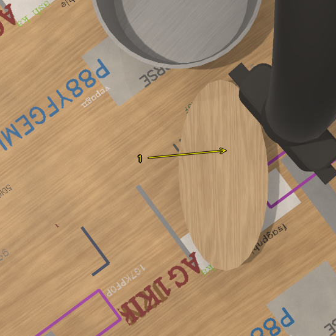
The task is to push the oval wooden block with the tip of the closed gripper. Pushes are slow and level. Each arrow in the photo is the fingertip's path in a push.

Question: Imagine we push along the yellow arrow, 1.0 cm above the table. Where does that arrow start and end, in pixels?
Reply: From (148, 157) to (225, 150)

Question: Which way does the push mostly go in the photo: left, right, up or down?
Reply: right

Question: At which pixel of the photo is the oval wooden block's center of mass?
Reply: (223, 175)

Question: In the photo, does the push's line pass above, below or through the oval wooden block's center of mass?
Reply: Above it

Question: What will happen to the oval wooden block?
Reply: It slides, and turns clockwise by about 25° (seen from above).
